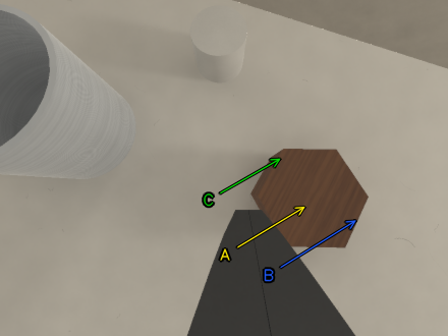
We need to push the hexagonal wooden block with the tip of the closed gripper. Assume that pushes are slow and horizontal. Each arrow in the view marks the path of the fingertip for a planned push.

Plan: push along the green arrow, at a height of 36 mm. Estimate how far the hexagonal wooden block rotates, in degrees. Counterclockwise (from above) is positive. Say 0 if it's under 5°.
-25
